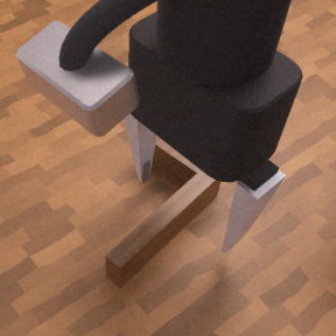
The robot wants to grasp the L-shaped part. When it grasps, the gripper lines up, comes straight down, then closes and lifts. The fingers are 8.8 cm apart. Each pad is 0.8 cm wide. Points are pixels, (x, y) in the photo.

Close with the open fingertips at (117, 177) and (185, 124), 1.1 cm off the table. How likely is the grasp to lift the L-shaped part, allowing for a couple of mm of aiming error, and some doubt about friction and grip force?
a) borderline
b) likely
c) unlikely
b
